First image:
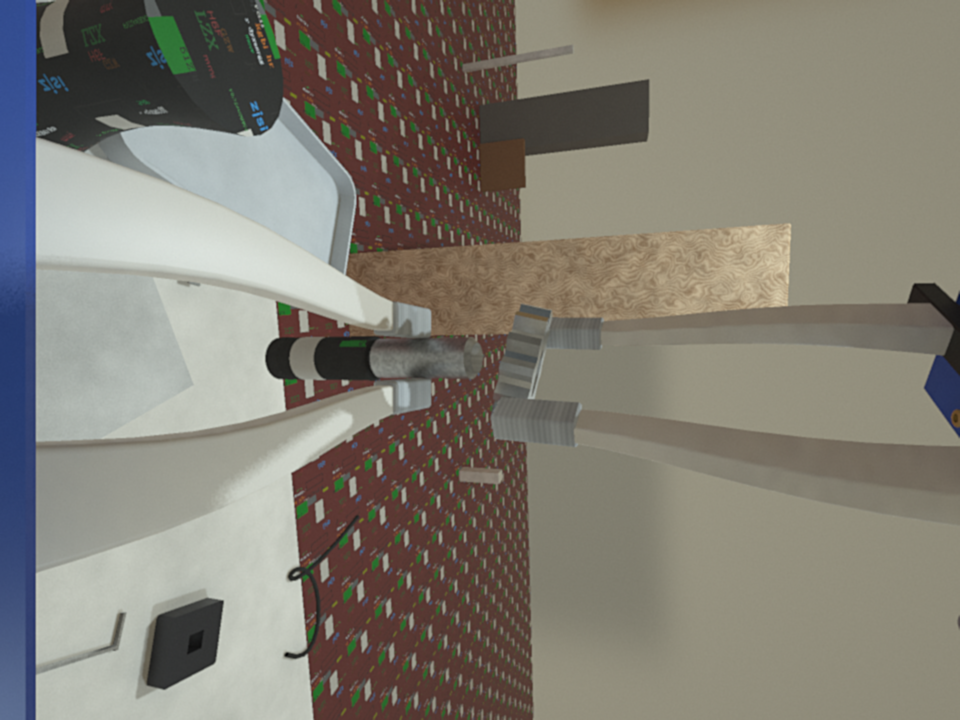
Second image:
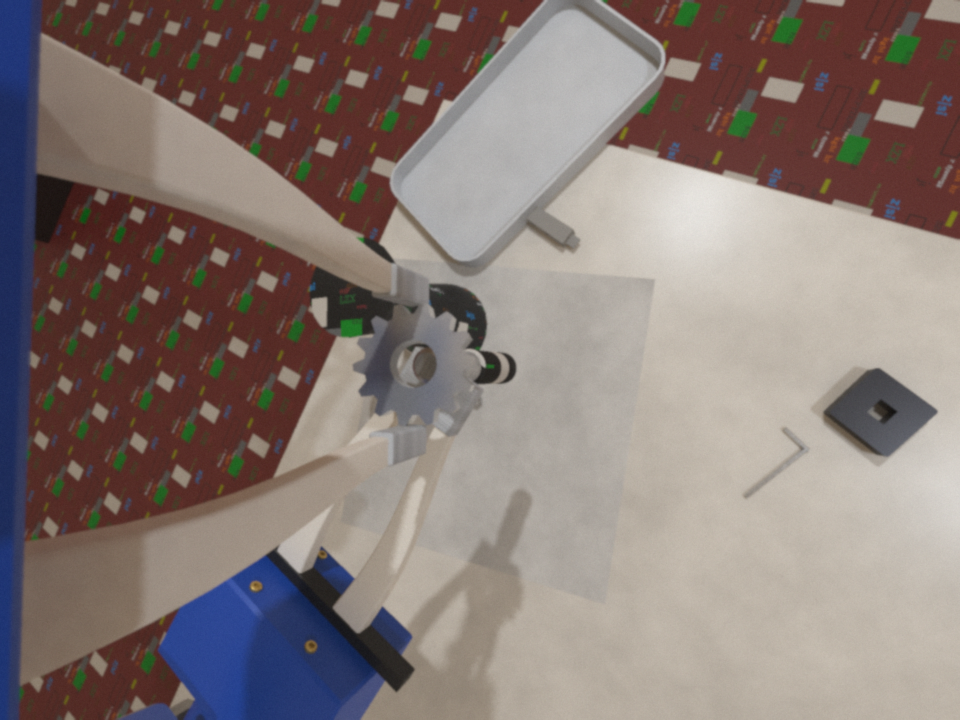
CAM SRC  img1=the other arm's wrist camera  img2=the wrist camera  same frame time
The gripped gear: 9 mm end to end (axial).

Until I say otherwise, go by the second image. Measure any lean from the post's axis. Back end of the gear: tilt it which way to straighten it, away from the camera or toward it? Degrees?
Away from the camera, 17°
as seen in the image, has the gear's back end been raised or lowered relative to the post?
it's been raised.
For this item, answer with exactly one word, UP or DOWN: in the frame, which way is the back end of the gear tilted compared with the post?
UP
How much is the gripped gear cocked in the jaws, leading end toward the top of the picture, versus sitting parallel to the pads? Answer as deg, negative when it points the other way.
-3
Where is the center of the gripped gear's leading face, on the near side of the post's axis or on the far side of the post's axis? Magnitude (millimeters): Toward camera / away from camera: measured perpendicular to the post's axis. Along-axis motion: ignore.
Near side, 2.9 mm
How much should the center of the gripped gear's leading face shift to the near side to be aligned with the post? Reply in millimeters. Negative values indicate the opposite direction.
-2.9
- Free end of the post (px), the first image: (477, 358)
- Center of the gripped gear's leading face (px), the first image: (508, 366)
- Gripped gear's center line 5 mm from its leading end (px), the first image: (523, 369)
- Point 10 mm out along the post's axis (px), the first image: (507, 358)
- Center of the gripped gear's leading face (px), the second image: (419, 365)
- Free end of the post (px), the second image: (426, 365)
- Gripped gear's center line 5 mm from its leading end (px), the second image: (416, 364)
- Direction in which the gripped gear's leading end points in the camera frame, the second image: [0.09, 0.07, 0.99]
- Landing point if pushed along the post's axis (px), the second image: (433, 366)
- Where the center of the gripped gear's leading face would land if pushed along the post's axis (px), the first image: (478, 366)
